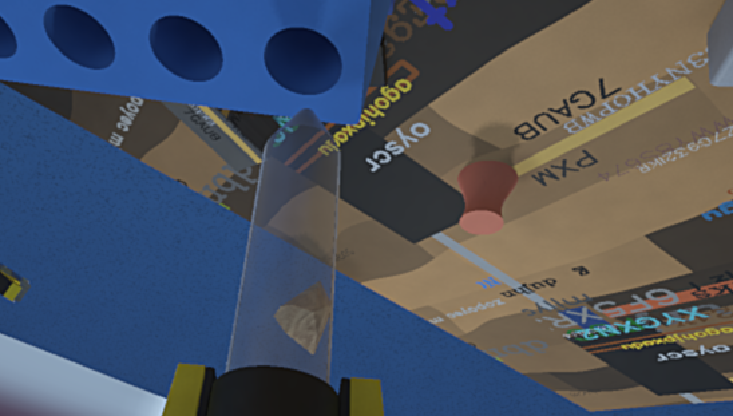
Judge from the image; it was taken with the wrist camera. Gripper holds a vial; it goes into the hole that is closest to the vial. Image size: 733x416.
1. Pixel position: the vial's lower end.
(306, 116)
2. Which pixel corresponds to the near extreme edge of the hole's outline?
(312, 29)
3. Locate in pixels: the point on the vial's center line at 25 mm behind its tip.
(300, 171)
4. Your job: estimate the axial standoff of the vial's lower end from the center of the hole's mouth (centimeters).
0.9
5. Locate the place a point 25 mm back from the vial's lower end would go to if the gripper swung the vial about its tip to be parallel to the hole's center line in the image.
(285, 181)
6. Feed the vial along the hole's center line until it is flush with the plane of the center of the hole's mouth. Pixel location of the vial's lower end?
(313, 93)
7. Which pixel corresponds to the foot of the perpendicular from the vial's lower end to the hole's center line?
(294, 86)
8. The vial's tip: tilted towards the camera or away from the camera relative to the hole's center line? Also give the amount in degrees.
13° away
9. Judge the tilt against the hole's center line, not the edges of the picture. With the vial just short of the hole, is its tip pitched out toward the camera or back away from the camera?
Back away from the camera
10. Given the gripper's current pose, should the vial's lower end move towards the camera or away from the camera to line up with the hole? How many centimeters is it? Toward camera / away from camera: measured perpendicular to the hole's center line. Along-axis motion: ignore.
0.9 cm towards
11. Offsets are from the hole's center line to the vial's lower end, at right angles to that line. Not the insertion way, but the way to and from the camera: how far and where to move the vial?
9 mm closer to the camera
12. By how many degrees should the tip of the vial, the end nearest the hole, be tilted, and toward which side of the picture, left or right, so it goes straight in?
6° to the right
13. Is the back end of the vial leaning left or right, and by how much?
Right, 6°
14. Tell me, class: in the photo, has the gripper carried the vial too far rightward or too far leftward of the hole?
It has carried it too far rightward.
